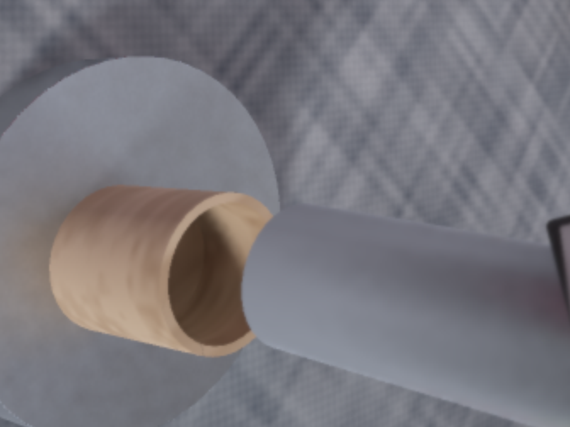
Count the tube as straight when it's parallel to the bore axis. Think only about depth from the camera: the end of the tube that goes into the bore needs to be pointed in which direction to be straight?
Away from the camera

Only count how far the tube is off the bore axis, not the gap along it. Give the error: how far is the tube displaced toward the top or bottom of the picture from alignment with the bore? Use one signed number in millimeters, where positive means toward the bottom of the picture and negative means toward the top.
-1.1 mm

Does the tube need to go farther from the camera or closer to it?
Farther from the camera, by 0.9 mm.

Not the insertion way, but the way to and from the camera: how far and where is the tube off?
0.9 mm too close to the camera

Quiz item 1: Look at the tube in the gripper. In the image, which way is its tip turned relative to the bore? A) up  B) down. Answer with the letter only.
A

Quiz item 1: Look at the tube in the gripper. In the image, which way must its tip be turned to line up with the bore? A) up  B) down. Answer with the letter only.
B
